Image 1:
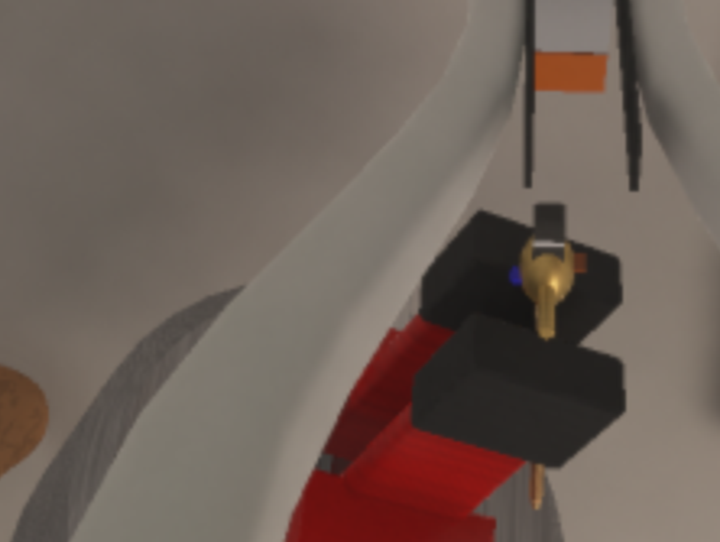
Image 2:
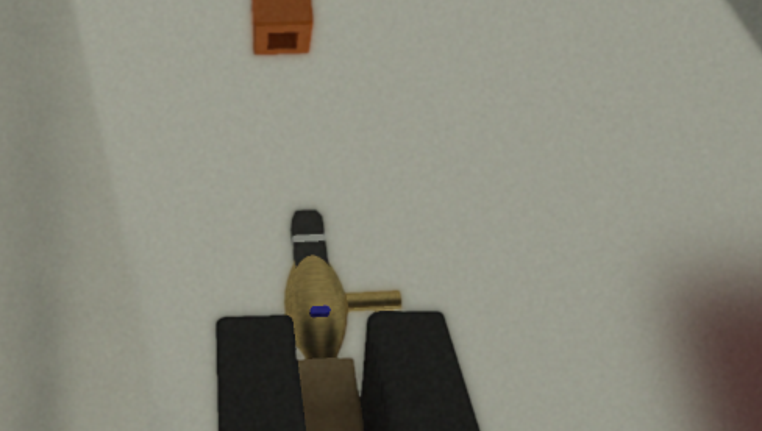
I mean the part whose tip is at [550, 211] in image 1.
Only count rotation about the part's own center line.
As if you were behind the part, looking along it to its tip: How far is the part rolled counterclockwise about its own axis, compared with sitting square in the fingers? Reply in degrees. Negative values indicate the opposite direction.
0

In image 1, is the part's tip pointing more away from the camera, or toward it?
Toward
